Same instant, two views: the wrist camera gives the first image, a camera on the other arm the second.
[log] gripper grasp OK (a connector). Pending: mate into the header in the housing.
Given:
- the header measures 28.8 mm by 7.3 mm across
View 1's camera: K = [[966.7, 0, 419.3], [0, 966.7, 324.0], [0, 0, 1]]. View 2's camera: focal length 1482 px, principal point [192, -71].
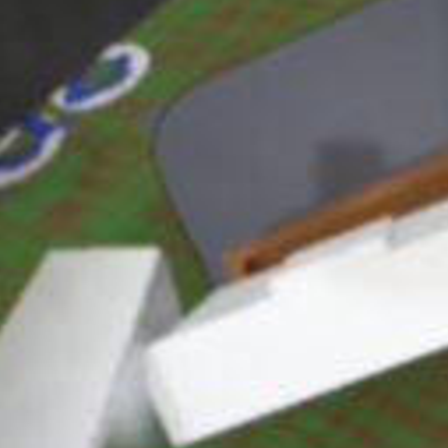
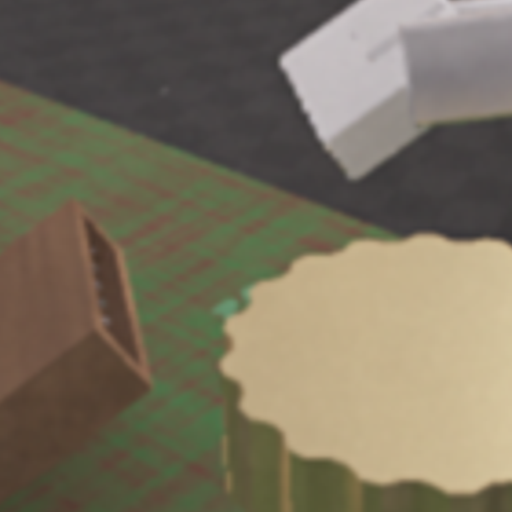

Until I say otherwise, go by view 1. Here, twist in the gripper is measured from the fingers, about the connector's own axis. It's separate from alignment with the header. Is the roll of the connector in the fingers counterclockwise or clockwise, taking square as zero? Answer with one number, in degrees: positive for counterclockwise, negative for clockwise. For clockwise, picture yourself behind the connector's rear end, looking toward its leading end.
20
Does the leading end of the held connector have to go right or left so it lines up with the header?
left
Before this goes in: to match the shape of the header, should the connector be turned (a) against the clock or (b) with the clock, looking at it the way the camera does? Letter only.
a
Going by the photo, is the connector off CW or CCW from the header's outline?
It's off 2° CW.
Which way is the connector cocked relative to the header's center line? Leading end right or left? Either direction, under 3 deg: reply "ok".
ok
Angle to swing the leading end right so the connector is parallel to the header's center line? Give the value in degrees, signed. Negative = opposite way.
0
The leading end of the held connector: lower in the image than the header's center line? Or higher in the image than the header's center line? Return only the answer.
higher
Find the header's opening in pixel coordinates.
[358, 242]
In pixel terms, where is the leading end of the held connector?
[371, 270]
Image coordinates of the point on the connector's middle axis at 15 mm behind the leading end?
[359, 304]
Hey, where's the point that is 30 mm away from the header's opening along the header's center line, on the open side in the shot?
[334, 279]
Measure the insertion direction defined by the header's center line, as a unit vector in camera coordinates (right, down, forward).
[0.01, -0.20, 0.98]
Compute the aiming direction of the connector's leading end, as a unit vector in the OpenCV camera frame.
[0.01, -0.22, 0.97]
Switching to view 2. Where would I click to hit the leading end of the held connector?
[313, 116]
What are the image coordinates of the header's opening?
[110, 286]
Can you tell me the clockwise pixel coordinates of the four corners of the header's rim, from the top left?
[81, 212], [115, 248], [142, 370], [103, 329]
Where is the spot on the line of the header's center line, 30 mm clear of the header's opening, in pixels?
[301, 141]
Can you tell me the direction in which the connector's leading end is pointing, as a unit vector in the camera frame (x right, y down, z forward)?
[-0.81, 0.59, 0.05]
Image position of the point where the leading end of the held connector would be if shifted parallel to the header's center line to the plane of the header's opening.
[108, 272]
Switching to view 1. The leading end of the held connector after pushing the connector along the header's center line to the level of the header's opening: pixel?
[387, 232]
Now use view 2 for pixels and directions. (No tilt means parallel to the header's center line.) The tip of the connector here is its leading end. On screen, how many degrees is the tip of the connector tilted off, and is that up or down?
2°, up
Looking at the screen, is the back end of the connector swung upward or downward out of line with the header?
downward
